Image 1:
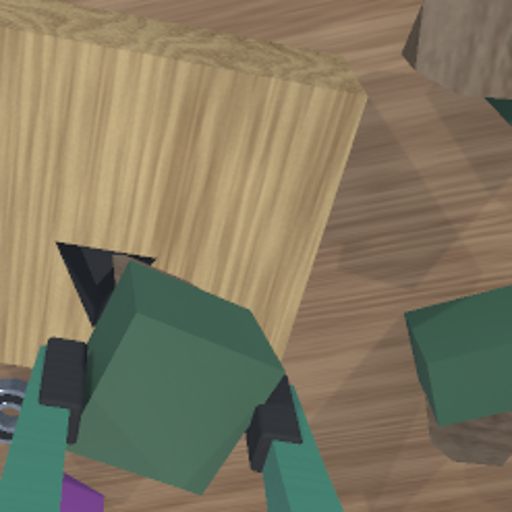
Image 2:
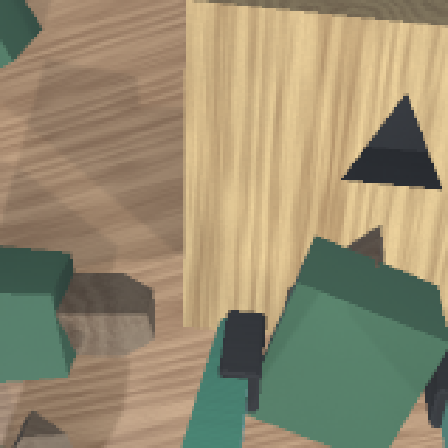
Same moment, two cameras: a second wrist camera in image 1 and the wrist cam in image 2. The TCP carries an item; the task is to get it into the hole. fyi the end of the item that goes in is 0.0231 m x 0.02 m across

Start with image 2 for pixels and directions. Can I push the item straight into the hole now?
No. Tilt the item's rear end 5° to the right, pivoting on its tip. Roll it 16° anticlockwise, as seen from its rear end. Move the item 11 mm to the right and 11 mm nearer to the camera. Then guide it straight in.

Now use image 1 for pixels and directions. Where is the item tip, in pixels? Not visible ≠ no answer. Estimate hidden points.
(147, 284)

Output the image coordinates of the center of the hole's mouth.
(101, 277)

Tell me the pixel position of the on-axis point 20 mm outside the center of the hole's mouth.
(98, 319)

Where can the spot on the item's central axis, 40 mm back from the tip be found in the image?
(168, 397)

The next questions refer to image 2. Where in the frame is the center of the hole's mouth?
(396, 155)

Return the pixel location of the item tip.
(356, 262)

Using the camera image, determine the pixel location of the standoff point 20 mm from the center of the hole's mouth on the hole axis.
(402, 191)

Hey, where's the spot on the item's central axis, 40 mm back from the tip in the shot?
(343, 366)

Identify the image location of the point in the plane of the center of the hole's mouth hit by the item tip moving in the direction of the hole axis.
(352, 208)

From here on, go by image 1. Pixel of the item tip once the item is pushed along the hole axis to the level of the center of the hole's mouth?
(146, 229)
